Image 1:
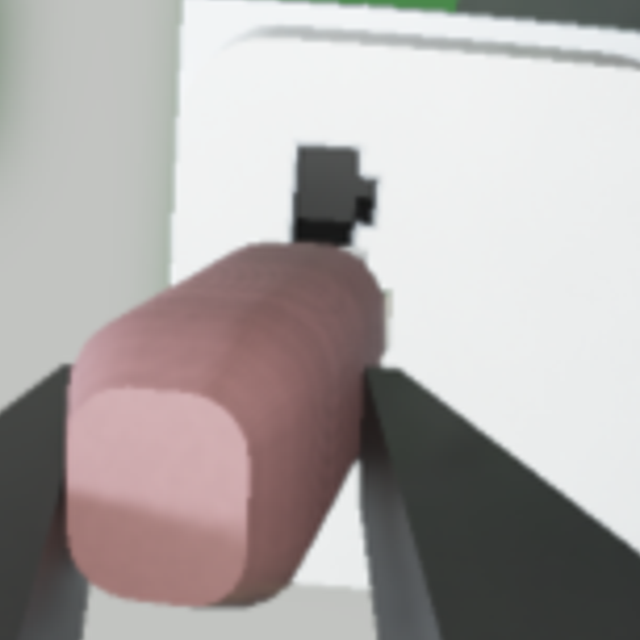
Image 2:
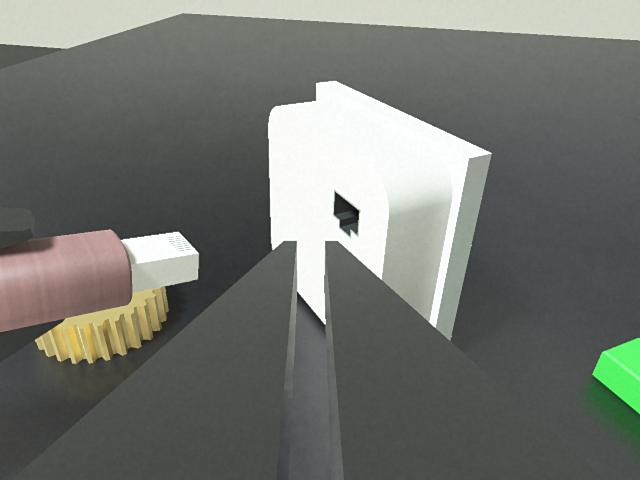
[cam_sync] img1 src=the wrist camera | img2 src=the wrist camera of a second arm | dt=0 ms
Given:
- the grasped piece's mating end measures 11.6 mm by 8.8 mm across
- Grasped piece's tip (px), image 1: (328, 313)
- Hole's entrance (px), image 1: (325, 197)
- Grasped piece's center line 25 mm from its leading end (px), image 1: (265, 381)
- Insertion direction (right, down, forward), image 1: [0.08, -0.33, 0.94]
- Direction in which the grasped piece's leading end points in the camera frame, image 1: [0.22, -0.22, 0.95]
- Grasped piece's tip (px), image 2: (188, 254)
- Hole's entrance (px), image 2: (346, 212)
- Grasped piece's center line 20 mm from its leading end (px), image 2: (96, 270)
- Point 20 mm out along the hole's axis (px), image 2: (276, 229)
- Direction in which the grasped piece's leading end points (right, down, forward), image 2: [0.81, -0.14, 0.57]
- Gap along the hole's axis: 42.0 mm
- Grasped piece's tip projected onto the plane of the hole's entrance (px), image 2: (344, 216)
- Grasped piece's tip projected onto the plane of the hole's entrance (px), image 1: (337, 205)

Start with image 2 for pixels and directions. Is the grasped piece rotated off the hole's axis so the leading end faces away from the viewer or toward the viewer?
Away

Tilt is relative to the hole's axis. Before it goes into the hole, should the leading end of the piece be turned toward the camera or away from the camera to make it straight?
toward

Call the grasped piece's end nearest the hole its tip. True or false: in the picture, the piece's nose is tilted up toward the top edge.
False

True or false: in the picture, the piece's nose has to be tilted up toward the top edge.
True

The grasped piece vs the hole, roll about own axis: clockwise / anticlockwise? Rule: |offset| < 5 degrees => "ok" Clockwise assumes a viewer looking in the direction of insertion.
ok

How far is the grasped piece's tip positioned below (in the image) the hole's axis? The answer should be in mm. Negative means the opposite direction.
0.8

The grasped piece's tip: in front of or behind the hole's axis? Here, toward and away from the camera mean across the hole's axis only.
Behind

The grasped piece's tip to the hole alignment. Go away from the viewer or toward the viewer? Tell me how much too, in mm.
1.4 mm toward
